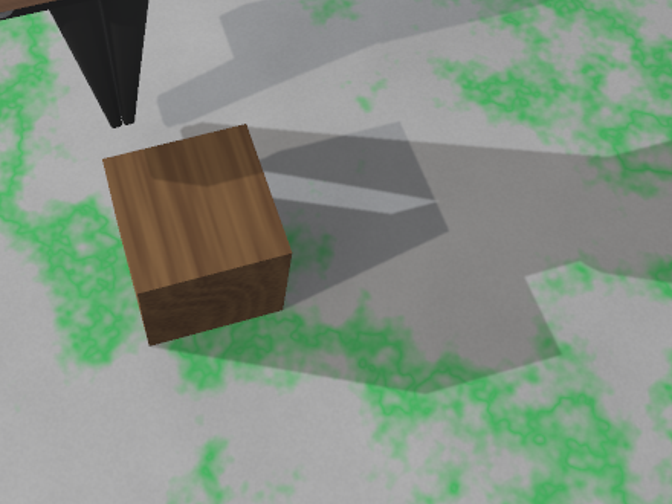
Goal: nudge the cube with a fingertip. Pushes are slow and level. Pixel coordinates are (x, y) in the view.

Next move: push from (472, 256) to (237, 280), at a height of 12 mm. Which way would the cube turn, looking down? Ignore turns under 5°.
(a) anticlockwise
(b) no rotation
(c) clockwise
c
